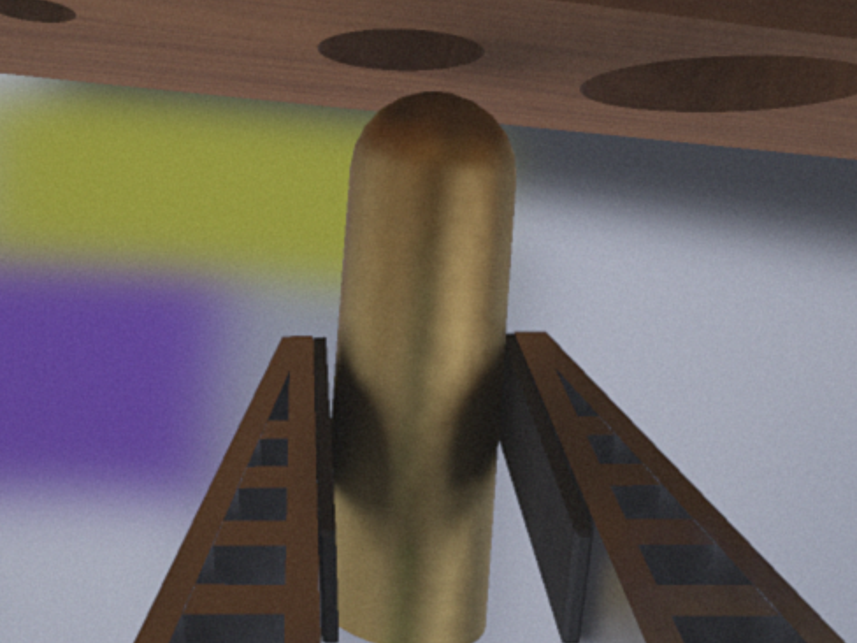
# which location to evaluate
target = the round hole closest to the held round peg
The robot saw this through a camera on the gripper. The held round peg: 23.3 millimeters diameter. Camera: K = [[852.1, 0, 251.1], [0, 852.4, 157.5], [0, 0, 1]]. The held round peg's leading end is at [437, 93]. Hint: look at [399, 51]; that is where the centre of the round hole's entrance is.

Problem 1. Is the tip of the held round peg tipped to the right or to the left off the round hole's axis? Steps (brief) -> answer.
Tip at [437, 93]
50 mm back along its center line: [411, 445]
If it were straight, that would be at [422, 453]
The difference has a component of 10.3 px to the left
At about 7.38 px/mm, that's 10.3 / 7.38 = 1.4 mm
Its rear end leans asin(1.4 / 50) = 2° that way, so its tip points to the right
Answer: Right
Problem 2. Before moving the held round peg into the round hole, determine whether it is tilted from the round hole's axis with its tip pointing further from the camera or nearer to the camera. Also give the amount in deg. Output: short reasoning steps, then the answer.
Tip at [437, 93]
50 mm back along its center line: [411, 445]
If it were straight, that would be at [422, 453]
The difference has a component of 6.0 px further from the camera
At about 1.45 px/mm, that's 6.0 / 1.45 = 4.1 mm
Its rear end leans asin(4.1 / 50) = 5° that way, so its tip points nearer to the camera
Answer: Nearer, 5 degrees
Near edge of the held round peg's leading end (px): [437, 91]
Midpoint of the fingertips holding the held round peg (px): [411, 381]
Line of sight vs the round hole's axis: 75 degrees
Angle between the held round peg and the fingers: 65 degrees
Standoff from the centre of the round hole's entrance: 5.6 mm
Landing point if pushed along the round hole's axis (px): [438, 55]
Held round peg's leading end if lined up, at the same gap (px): [397, 90]
